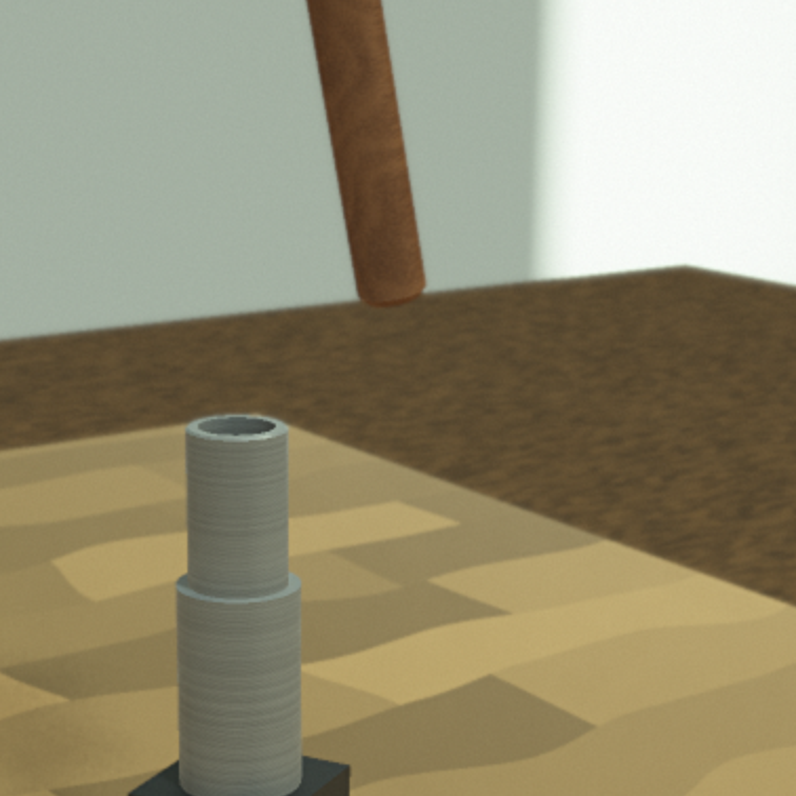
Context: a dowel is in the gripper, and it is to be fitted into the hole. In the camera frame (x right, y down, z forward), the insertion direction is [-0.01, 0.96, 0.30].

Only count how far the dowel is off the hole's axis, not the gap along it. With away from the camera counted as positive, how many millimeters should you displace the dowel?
-27 mm
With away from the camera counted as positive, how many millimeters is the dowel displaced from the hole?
27 mm
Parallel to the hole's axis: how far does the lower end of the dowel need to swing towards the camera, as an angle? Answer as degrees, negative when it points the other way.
7.3
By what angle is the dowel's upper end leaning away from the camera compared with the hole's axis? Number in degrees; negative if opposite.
-7.3
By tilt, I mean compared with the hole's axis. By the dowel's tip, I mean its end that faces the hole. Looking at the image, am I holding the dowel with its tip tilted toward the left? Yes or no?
No
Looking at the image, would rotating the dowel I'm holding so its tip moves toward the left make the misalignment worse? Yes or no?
No
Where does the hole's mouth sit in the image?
(236, 426)
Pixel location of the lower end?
(393, 298)
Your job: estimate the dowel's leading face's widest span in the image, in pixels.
52 px
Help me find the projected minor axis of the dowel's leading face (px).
15 px
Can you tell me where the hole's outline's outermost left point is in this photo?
(197, 426)
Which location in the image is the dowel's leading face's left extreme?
(367, 302)
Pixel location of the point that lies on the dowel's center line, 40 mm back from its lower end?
(353, 58)
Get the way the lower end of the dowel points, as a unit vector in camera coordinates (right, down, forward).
[0.16, 0.90, 0.41]
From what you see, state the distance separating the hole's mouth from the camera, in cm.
30.8 cm
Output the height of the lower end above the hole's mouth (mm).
15 mm
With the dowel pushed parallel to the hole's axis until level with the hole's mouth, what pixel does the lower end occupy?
(392, 389)
